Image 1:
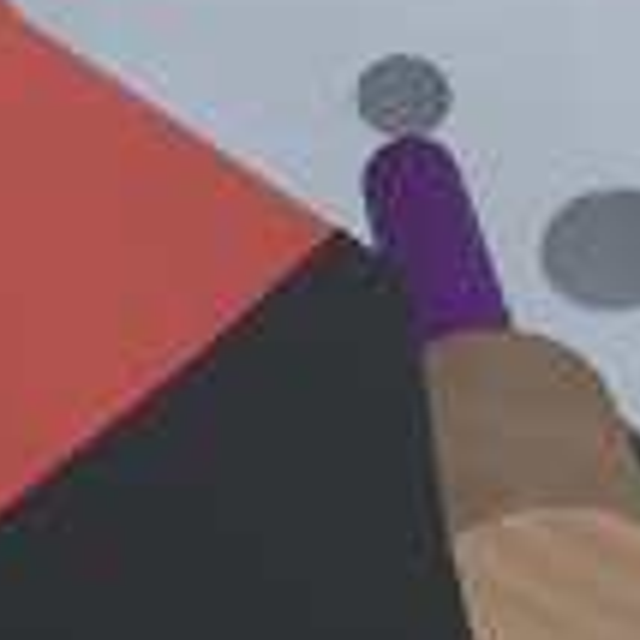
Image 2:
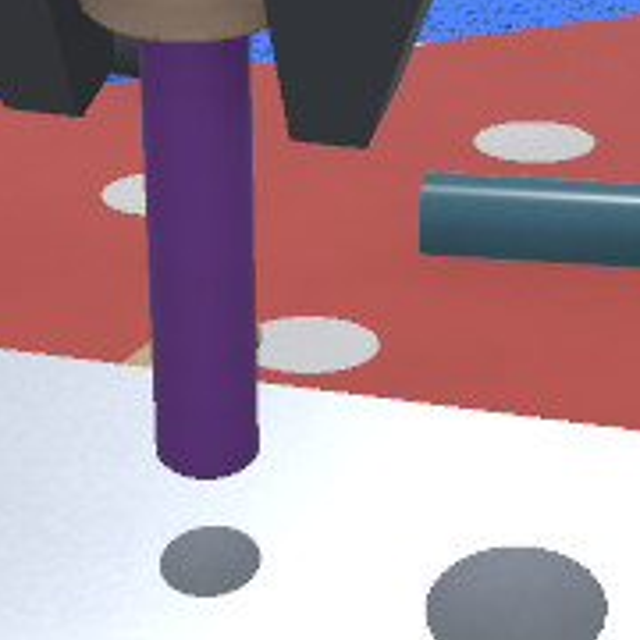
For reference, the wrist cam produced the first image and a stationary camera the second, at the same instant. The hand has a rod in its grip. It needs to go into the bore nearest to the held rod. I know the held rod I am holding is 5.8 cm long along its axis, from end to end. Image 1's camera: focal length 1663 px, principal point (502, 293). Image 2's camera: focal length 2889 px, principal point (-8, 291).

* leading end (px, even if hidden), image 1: (410, 178)
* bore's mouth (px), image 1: (403, 97)
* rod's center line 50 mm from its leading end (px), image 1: (514, 546)
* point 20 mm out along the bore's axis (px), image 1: (396, 222)
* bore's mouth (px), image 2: (210, 561)
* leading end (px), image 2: (207, 455)
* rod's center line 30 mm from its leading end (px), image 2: (196, 114)
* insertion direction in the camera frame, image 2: [0.16, 0.77, 0.61]
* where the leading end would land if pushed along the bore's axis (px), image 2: (224, 564)
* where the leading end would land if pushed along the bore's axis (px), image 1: (413, 107)
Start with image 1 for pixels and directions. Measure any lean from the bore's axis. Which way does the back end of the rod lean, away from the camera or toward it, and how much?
Toward the camera, 7.5 degrees.
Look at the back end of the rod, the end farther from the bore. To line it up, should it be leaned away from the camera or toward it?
Away
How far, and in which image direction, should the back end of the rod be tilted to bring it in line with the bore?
7.6° to the left
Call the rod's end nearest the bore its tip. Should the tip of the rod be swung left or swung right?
It should be swung right.
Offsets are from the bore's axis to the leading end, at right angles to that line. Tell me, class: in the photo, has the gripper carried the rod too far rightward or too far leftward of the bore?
It has carried it too far rightward.
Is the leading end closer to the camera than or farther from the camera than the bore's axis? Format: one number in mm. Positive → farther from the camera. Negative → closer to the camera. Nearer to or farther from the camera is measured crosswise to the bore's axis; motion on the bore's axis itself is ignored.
1
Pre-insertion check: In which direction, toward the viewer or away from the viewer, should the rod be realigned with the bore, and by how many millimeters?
Toward the viewer, 1 mm
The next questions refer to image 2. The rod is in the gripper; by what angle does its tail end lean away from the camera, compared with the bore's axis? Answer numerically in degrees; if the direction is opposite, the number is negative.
9.0
